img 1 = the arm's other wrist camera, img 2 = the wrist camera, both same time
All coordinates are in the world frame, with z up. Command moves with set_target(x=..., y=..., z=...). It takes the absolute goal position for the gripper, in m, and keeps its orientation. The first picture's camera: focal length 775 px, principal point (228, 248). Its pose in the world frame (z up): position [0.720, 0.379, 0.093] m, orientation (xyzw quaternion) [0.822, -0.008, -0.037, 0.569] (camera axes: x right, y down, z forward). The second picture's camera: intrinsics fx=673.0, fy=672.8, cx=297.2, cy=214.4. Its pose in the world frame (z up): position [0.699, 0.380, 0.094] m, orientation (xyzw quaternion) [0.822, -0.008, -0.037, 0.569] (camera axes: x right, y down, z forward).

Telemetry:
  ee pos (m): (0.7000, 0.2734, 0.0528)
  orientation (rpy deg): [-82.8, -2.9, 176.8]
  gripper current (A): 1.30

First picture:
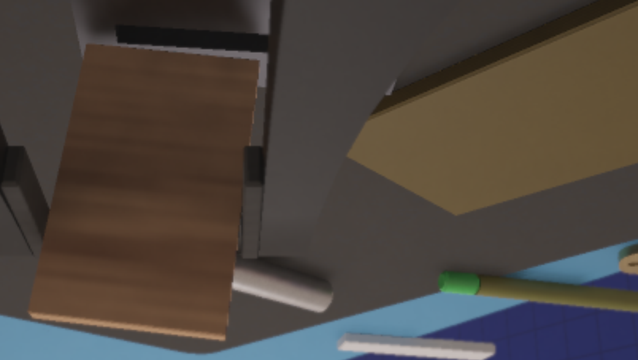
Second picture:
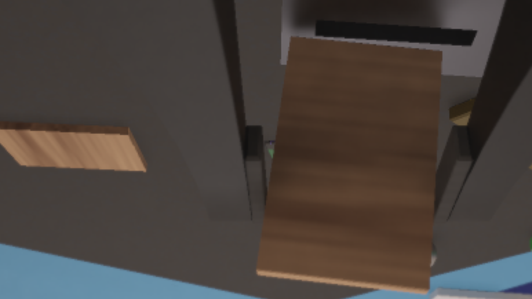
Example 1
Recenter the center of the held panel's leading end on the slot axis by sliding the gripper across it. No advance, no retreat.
set_target(x=0.7052, y=0.2739, z=0.0527)
